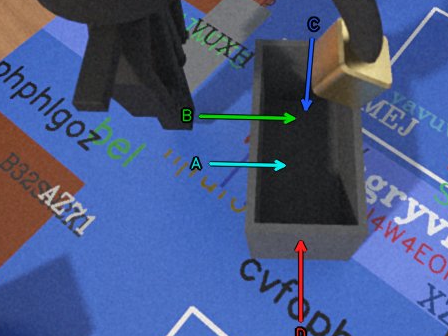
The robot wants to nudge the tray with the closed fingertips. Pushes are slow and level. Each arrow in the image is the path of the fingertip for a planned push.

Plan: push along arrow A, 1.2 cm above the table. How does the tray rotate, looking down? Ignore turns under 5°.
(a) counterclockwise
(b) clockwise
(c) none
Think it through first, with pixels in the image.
The push goes from (210, 163) to (283, 165).
In the image, it goes mostly right.
The center of mass is at (302, 155). Projected to the push's height, it's at (301, 163).
The push's line passes through the center of mass.
Pushing right, through the center of mass, slides it with almost no turn.
Answer: c
